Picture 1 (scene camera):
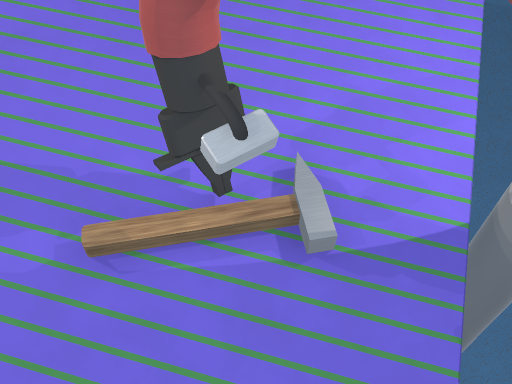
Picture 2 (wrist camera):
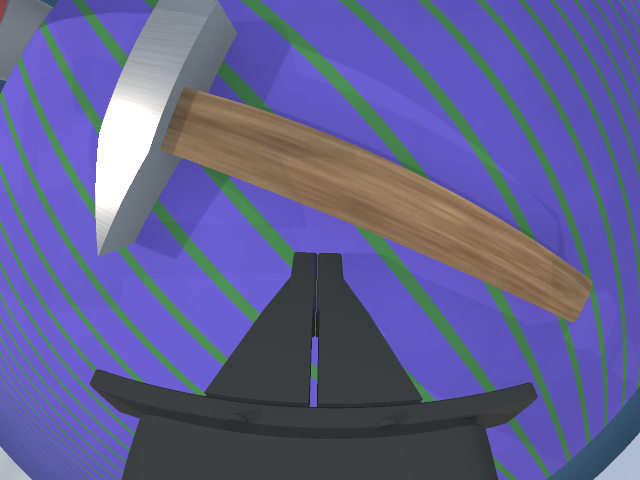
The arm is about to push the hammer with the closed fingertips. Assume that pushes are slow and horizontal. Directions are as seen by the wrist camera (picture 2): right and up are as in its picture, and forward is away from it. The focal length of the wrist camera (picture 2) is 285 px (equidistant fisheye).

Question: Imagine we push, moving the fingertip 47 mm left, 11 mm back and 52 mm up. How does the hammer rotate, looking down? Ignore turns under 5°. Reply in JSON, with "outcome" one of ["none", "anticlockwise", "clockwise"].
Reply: {"outcome": "anticlockwise"}

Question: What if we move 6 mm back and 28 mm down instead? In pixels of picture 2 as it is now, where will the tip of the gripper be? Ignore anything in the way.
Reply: [317, 339]

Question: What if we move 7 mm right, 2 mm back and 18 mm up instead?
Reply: [334, 223]

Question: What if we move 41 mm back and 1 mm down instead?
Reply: [315, 287]

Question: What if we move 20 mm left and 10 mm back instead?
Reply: [264, 269]
